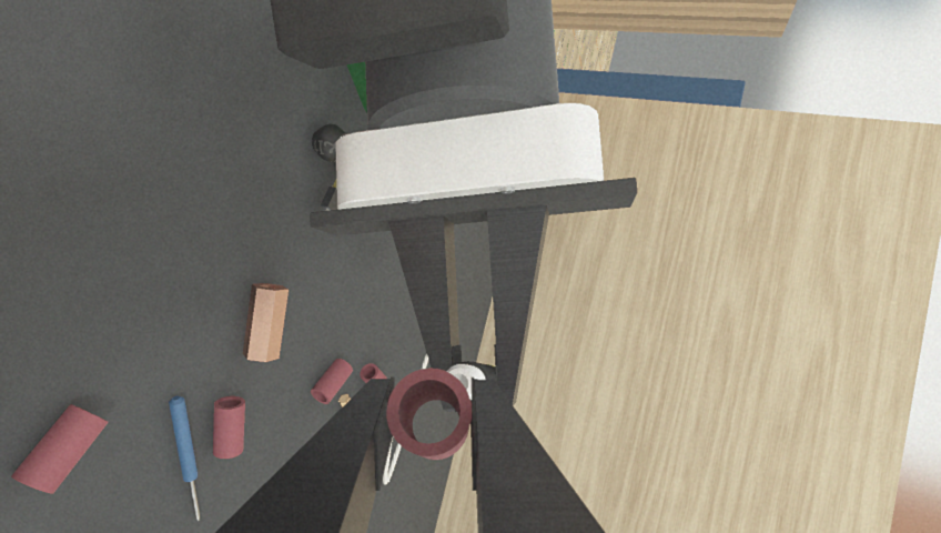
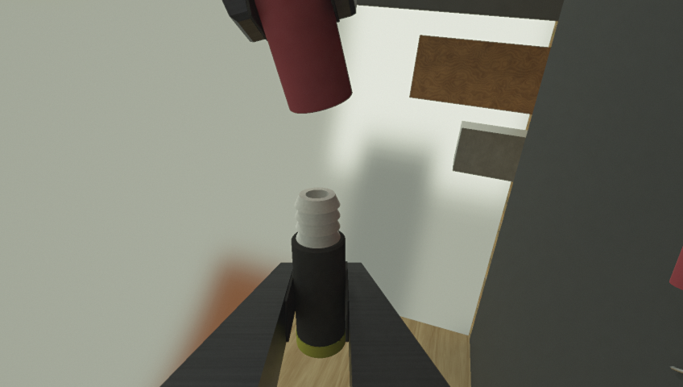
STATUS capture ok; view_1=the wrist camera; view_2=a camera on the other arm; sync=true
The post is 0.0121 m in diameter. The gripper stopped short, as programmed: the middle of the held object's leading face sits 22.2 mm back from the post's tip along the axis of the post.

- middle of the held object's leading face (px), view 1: [436, 424]
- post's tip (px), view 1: [459, 383]
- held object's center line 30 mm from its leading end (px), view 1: [430, 412]
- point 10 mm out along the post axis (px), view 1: [450, 383]
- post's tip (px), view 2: [317, 193]
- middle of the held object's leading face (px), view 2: [321, 101]
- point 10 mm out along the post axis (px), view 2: [316, 157]
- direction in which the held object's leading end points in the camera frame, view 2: [0.23, 0.84, 0.50]
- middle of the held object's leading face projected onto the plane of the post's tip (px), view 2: [322, 180]
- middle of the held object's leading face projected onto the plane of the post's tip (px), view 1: [456, 419]

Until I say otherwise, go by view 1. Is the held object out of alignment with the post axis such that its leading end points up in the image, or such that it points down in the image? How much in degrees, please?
down, 9°

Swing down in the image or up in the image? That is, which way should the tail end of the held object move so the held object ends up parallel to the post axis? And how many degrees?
down, 9°

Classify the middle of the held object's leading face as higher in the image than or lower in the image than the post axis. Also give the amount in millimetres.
lower, 10.5 mm

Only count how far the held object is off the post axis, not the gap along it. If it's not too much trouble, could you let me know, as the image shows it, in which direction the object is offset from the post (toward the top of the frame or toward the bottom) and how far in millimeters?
Toward the bottom of the frame, 10.5 mm
